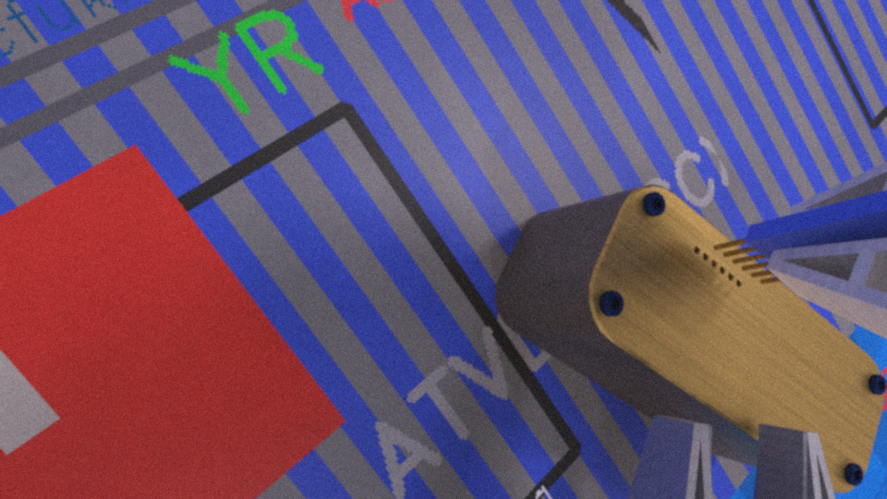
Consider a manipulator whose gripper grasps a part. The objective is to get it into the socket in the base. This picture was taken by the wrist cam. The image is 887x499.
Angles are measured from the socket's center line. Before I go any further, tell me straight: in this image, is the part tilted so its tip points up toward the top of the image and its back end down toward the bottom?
No
